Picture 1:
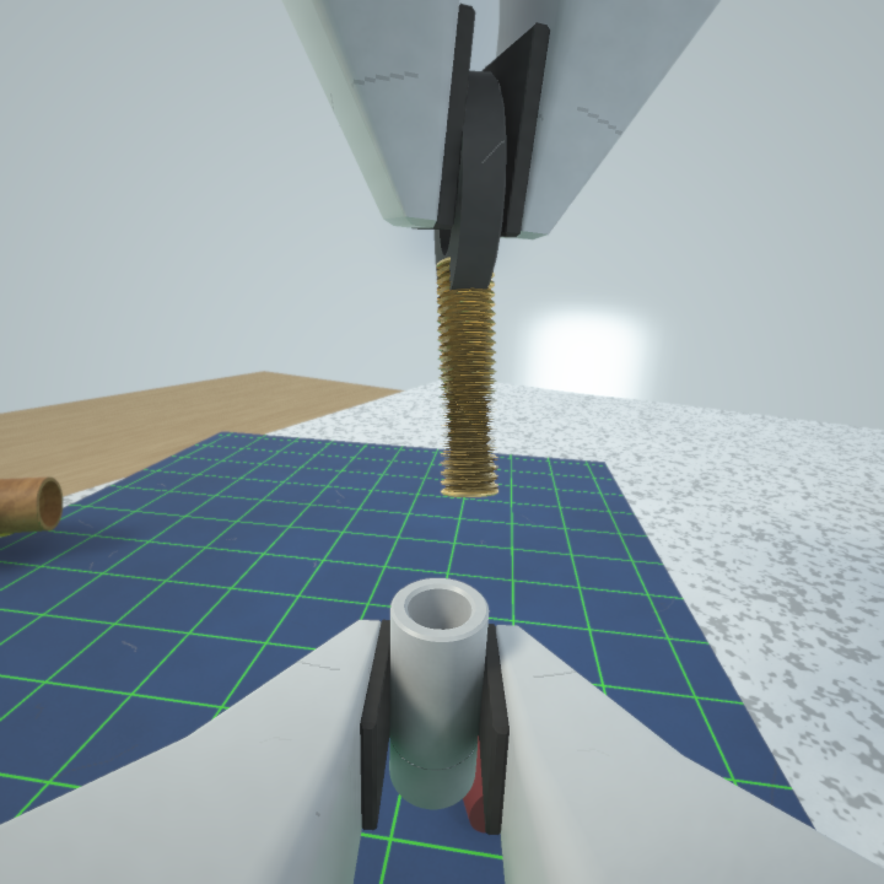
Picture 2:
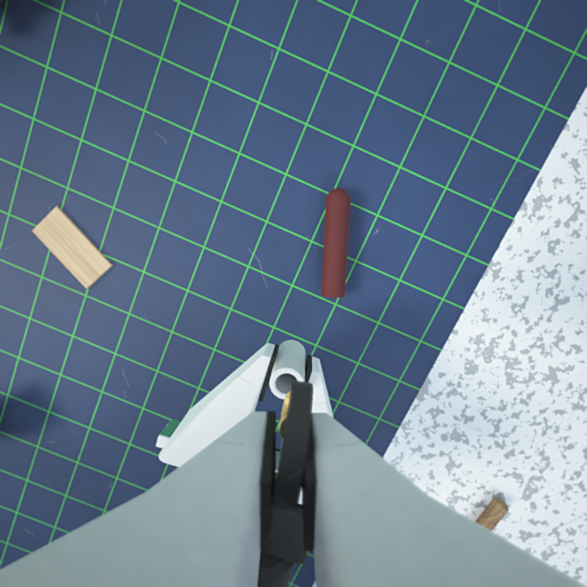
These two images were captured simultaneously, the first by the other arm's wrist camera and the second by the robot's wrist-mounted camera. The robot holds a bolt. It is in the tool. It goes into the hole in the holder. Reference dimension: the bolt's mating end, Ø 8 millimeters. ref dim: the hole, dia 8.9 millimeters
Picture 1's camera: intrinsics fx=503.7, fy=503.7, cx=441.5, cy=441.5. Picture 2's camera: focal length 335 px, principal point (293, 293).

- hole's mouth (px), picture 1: (440, 605)
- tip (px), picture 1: (469, 493)
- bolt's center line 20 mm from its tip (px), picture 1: (466, 344)
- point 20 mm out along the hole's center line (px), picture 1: (446, 471)
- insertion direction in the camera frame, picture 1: [-0.04, 0.94, 0.33]
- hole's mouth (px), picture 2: (286, 384)
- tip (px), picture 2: (296, 400)
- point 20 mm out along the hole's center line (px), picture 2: (282, 413)
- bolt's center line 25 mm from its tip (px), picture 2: (294, 422)
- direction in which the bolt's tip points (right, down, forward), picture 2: [0.02, 0.09, 1.00]
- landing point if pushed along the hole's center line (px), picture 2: (297, 379)
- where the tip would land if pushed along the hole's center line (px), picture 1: (463, 591)
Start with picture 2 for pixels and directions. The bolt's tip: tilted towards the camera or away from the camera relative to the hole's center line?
away
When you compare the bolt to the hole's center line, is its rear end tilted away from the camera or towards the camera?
towards
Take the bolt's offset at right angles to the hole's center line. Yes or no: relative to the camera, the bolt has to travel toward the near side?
No
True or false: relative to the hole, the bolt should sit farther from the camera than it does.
True
